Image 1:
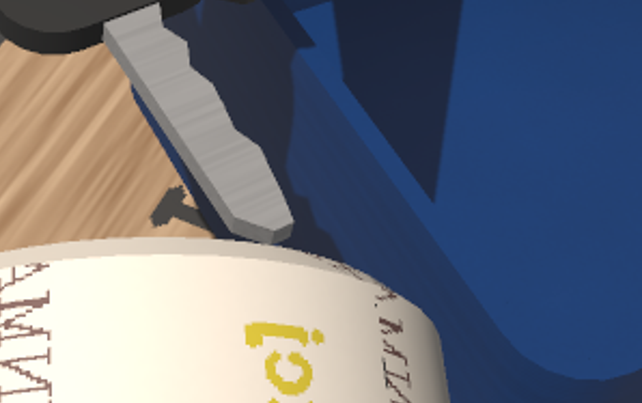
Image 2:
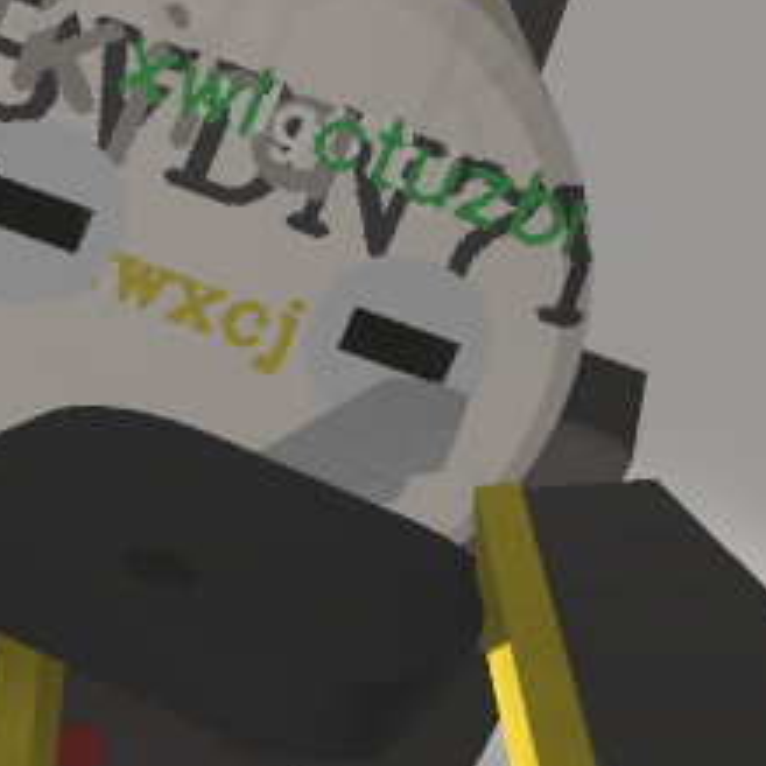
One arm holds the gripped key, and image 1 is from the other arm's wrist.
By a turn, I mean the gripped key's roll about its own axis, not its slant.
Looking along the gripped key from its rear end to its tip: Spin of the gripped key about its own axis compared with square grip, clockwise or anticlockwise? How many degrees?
22 deg clockwise

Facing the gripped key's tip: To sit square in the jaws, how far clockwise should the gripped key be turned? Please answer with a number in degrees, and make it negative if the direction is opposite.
22

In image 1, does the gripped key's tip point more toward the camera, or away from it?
toward

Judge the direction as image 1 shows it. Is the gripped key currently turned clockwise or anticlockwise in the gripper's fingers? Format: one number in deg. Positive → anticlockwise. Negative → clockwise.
22

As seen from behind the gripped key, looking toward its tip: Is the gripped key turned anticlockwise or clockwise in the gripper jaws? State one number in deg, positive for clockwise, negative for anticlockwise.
22
